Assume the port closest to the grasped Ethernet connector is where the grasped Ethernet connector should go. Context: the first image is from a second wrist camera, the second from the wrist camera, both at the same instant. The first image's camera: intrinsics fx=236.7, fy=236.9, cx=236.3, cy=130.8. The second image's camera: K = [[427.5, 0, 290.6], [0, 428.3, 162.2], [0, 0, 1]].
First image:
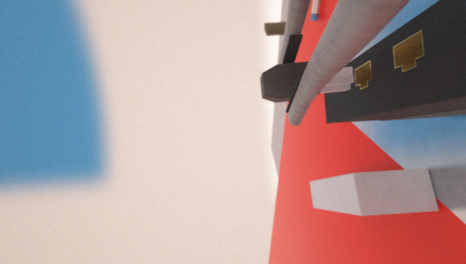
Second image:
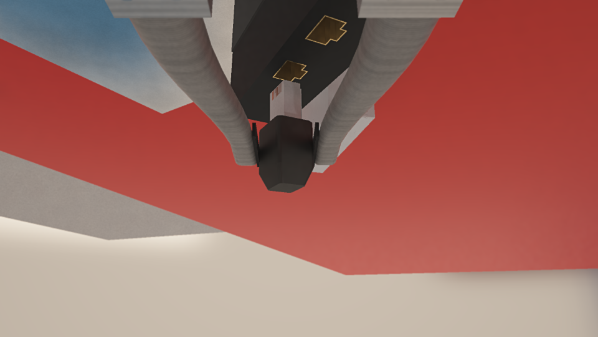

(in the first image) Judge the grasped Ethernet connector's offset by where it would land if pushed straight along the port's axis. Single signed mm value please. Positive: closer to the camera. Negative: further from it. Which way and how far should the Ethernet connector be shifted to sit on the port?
3.8

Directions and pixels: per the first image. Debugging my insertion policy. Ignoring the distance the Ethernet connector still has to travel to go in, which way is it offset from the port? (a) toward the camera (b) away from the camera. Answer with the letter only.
b

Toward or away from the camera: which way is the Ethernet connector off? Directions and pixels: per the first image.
Away from the camera

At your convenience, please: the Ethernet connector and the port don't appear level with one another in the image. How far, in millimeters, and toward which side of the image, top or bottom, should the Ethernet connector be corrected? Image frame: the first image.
Toward the top, 1.1 mm

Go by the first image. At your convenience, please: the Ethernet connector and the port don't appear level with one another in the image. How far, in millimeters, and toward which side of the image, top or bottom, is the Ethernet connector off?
Toward the bottom, 1.1 mm

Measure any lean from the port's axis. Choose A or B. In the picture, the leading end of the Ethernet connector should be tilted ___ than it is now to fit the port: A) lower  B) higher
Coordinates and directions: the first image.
A

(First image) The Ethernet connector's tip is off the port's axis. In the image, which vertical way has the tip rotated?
Up
